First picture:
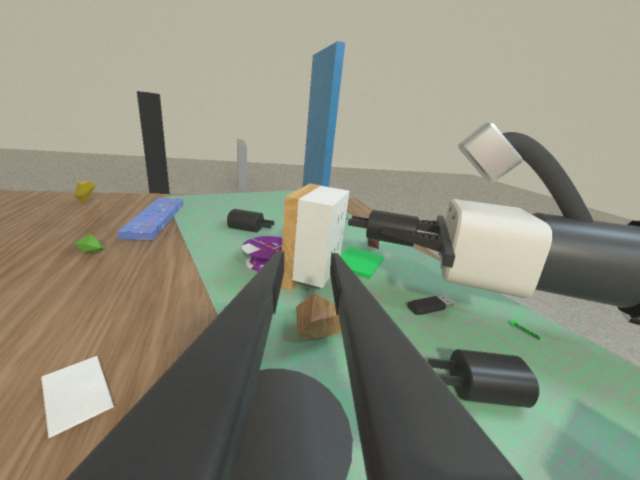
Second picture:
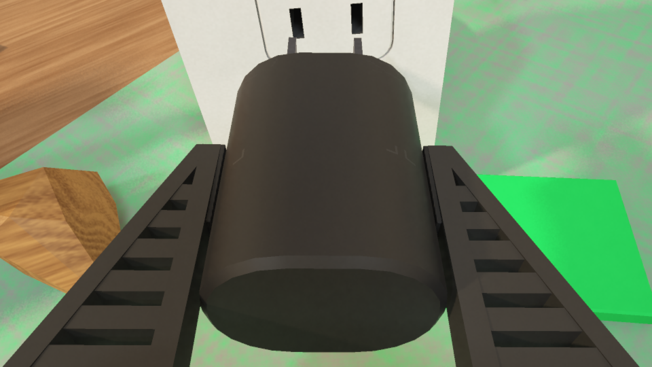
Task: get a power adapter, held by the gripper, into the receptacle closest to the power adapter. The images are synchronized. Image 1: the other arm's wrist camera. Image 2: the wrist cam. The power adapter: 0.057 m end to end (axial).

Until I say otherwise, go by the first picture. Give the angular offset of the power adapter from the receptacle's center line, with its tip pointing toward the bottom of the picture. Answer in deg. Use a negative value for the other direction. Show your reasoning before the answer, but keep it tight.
Tip at (349, 220)
30 mm back along its center line: (383, 226)
If it were straight, that would be at (383, 226)
The difference has a component of 0.8 px toward the top of the picture
At about 1.16 px/mm, that's 0.8 / 1.16 = 0.7 mm
Its rear end leans asin(0.7 / 30) = 1° that way, so its tip points toward the bottom of the picture
Answer: +1
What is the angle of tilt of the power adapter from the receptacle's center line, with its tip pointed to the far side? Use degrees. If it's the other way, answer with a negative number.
+2
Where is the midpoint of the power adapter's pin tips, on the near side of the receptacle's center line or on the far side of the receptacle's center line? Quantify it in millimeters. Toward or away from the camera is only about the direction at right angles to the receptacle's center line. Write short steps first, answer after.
The first picture: tip at (349, 220), receptacle at (340, 217)
The second picture: tip at (324, 50), receptacle at (326, 21)
Let g be the gap along the axis, d the offset away from the first picture's camera, and s the offset downward in the first picture
s ≈ 0.8 mm
In the first picture it looks 9.0 mm out along the axis: 0.98 g + 0.2 d = 9.0
In the second picture it looks -0.6 mm across the axis (right is positive): 0.96 d - 0.29 s = -0.6
Solving: g = 9.3 mm, d = -0.4 mm
Answer: 0.4 mm to the near side
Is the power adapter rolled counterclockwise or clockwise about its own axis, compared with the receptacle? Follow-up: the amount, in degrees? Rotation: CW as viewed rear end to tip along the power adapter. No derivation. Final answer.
5° clockwise
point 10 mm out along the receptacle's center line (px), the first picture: (351, 219)
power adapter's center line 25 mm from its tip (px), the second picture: (324, 136)
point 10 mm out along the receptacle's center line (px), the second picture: (328, 49)
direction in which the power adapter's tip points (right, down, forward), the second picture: [0.00, -0.75, 0.66]
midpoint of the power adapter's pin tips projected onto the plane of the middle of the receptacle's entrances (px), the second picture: (323, 24)
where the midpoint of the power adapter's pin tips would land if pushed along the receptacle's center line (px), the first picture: (339, 218)
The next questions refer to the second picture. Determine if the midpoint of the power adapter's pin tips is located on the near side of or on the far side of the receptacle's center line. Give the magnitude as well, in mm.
0.6 mm to the far side
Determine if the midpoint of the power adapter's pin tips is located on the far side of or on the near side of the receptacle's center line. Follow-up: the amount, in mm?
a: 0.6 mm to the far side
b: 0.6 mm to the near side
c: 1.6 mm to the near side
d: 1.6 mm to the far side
a
